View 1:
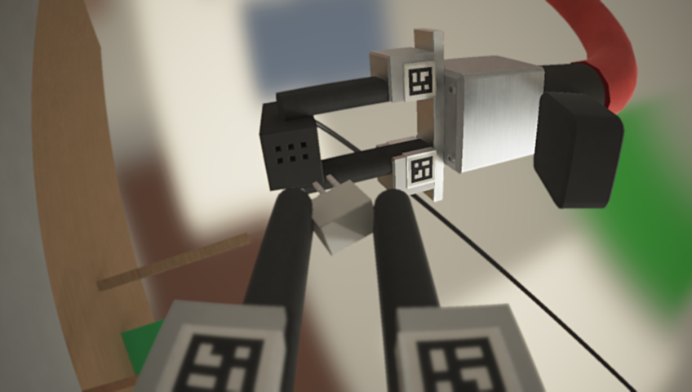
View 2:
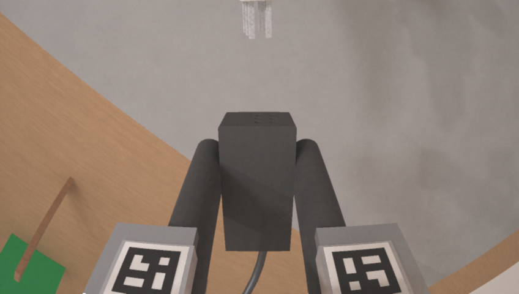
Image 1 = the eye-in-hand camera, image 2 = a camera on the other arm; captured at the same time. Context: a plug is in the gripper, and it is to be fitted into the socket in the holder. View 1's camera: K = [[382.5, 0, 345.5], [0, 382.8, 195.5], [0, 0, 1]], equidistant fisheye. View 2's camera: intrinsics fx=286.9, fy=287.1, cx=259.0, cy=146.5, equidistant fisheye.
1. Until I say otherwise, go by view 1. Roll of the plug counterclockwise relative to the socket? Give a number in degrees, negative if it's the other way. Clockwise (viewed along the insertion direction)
12.1
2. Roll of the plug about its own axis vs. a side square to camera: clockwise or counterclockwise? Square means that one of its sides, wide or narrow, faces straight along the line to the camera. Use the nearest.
Clockwise
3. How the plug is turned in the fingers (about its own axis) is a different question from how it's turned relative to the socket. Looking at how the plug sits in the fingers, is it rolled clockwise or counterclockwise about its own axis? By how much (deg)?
Counterclockwise, 17.7 deg
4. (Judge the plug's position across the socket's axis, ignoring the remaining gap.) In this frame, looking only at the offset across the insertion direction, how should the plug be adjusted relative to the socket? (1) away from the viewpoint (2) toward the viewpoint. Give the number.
2
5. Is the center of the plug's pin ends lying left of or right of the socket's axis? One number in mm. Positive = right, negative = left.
6.9
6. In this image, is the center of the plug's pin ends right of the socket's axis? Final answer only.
Yes
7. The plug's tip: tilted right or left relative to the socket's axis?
Left
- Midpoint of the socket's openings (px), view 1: [291, 152]
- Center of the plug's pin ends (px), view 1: [317, 190]
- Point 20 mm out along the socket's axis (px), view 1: [294, 173]
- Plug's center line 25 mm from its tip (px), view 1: [350, 227]
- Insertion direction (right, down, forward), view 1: [-0.17, -0.47, 0.87]
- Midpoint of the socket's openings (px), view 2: [265, 118]
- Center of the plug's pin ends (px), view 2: [256, 34]
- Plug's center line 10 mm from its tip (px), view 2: [256, 3]
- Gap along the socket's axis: 29.0 mm
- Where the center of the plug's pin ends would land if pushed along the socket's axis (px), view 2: [257, 123]
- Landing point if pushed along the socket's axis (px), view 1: [309, 157]
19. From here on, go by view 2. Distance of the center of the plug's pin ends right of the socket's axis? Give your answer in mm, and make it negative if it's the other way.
-3.1
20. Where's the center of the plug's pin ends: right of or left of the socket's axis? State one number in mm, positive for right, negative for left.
-3.1
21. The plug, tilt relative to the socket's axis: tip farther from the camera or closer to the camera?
Farther
